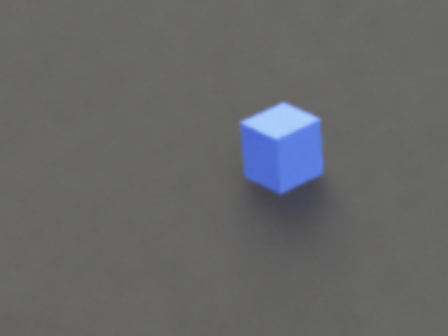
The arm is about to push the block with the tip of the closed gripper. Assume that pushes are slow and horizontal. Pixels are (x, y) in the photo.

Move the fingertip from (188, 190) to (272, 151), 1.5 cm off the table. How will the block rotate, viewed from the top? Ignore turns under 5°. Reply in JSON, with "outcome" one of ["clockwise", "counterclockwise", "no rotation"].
{"outcome": "counterclockwise"}
